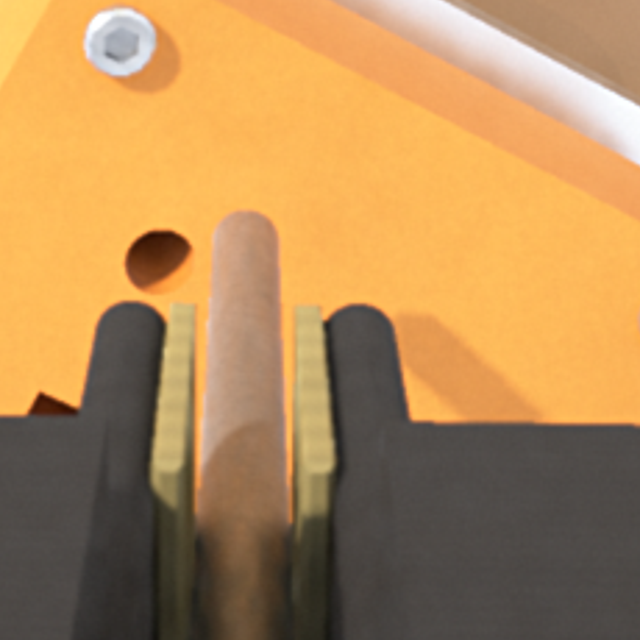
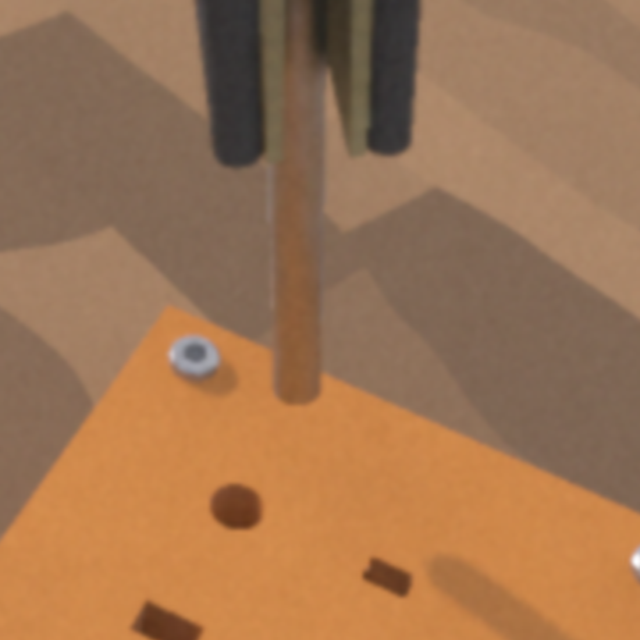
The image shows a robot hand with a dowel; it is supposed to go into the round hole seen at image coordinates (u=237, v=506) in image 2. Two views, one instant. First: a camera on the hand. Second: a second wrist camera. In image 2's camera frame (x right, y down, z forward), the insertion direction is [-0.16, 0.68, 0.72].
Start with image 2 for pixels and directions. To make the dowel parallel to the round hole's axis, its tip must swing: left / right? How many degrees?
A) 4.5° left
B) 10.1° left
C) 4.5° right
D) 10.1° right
B
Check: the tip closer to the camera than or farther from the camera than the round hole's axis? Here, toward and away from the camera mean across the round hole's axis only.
farther
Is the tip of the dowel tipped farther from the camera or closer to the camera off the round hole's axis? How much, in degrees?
0.0°
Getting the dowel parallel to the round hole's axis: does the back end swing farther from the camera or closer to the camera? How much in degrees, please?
0.0°
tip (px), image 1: (246, 239)
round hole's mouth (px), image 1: (159, 262)
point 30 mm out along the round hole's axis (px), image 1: (223, 506)
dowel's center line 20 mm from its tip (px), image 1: (244, 381)
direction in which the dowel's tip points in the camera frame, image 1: [0.01, -0.17, 0.98]
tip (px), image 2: (297, 389)
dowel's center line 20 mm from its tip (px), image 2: (296, 222)
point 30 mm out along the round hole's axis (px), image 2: (293, 280)
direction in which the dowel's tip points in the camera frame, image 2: [0.01, 0.71, 0.70]
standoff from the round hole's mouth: 9.6 mm
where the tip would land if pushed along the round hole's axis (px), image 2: (279, 453)
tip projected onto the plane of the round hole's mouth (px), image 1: (223, 180)
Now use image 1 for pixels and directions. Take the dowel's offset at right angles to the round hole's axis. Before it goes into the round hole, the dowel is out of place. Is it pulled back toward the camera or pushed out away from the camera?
Pulled back
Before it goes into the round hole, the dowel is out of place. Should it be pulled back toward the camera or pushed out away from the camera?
Pushed out
